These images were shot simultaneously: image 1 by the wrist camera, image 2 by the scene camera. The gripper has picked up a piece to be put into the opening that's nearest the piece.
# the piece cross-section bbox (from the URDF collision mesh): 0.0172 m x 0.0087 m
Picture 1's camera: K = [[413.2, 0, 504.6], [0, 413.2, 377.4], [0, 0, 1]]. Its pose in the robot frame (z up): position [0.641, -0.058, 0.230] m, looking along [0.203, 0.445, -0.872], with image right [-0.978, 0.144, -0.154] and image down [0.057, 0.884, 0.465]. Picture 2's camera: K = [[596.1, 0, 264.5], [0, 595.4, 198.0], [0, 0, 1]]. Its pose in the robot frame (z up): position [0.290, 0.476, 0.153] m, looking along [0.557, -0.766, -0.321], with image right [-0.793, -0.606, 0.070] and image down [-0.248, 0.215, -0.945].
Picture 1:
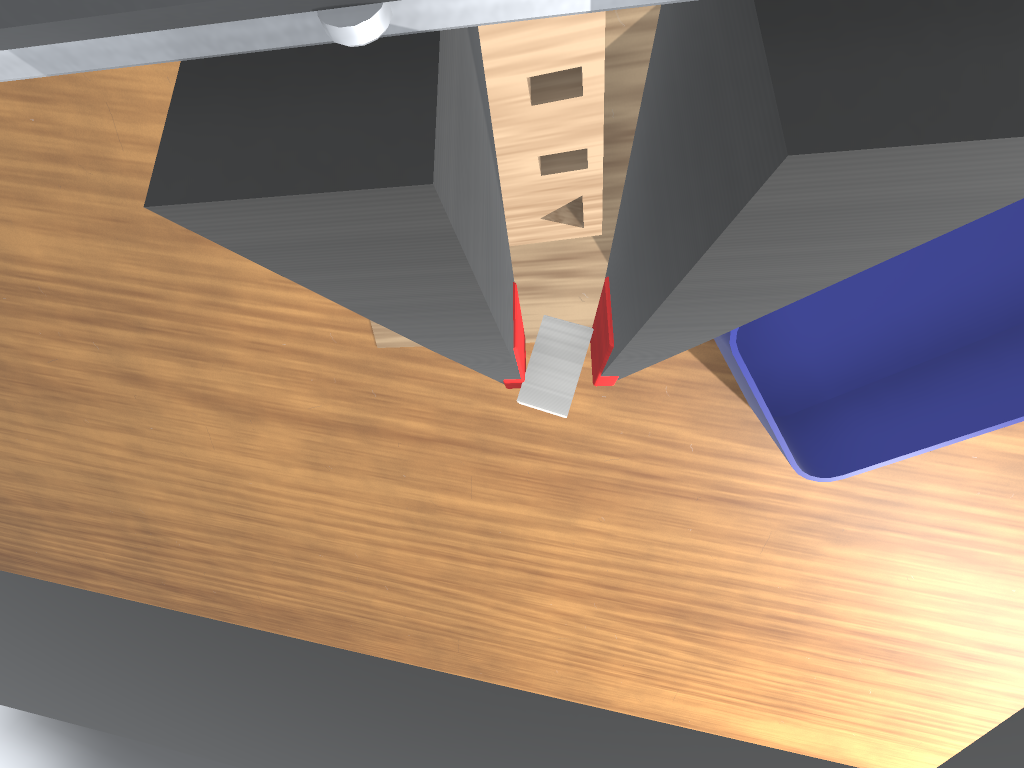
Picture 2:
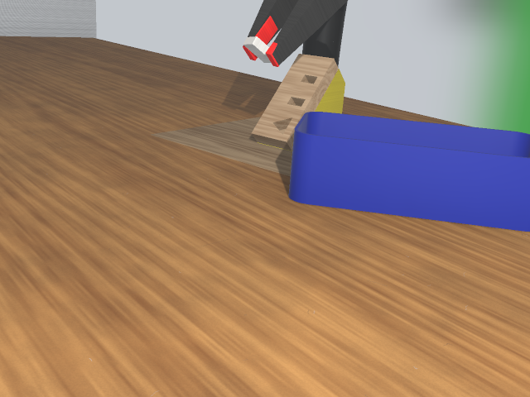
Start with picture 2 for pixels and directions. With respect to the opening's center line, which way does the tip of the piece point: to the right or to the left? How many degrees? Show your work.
Tip at (271, 59)
30 mm back along its center line: (250, 40)
If it were straight, that would be at (259, 37)
The difference has a component of 9.4 px to the left
At about 1.06 px/mm, that's 9.4 / 1.06 = 8.9 mm
Its back end leans asin(8.9 / 30) = 17° that way, so its tip points to the right
Answer: 17° right
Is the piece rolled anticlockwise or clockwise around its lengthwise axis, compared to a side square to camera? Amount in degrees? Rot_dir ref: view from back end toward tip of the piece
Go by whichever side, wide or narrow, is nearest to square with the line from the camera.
22° anticlockwise
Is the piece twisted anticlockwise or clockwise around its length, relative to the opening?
clockwise
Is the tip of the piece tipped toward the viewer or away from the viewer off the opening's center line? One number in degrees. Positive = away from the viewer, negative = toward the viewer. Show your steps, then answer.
Tip at (271, 59)
30 mm back along its center line: (250, 40)
If it were straight, that would be at (259, 37)
The difference has a component of 3.7 px away from the viewer
At about 0.66 px/mm, that's 3.7 / 0.66 = 5.6 mm
Its back end leans asin(5.6 / 30) = 11° that way, so its tip points toward the viewer
Answer: -11
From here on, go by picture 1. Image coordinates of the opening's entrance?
(563, 162)
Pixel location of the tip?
(568, 324)
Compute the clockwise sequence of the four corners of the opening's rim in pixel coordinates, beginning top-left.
(537, 156), (587, 148), (587, 168), (541, 175)
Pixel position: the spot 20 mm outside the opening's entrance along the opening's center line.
(565, 206)
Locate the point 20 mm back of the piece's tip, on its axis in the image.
(551, 379)
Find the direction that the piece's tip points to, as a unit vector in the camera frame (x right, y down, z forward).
[0.30, -0.95, 0.09]
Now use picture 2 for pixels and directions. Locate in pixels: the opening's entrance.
(296, 101)
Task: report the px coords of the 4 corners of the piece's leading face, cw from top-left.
(268, 55), (278, 55), (274, 62), (264, 63)
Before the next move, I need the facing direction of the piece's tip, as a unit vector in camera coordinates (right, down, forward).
[0.68, 0.46, 0.57]
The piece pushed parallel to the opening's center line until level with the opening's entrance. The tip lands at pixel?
(295, 102)
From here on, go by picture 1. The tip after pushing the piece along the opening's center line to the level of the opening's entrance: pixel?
(561, 164)
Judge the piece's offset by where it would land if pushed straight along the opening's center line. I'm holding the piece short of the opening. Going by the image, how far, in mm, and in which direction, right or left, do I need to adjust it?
0.8 mm, right
